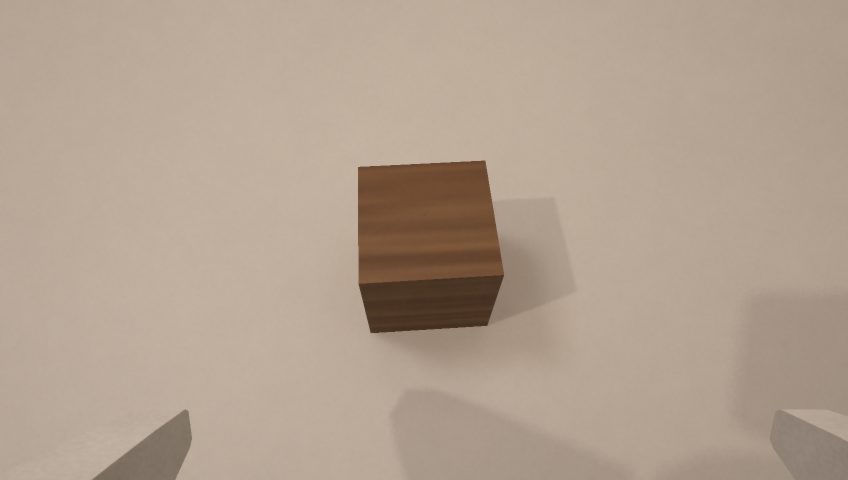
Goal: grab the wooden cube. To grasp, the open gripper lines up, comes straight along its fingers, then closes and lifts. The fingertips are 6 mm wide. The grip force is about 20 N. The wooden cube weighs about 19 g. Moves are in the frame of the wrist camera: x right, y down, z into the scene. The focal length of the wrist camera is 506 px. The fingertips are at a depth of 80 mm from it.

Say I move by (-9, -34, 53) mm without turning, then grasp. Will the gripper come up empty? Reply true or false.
false
